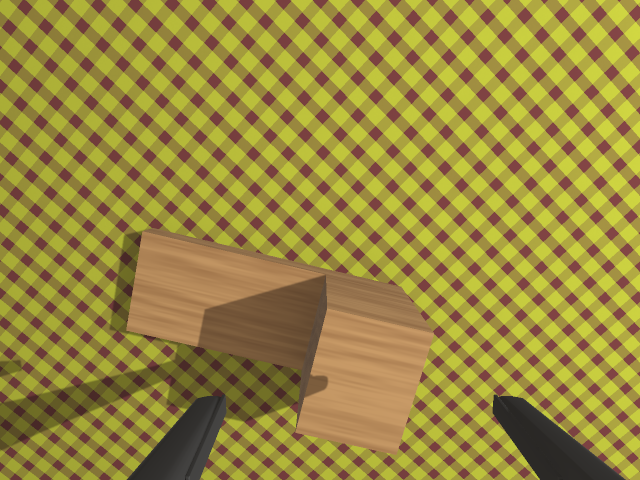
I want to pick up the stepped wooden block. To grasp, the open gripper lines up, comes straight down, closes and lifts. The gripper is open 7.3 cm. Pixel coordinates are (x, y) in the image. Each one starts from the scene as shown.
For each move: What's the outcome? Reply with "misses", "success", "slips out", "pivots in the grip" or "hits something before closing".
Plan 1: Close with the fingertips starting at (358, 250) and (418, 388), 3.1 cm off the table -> slips out
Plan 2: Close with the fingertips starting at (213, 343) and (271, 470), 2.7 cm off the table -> misses
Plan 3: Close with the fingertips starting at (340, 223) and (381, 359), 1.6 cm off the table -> hits something before closing
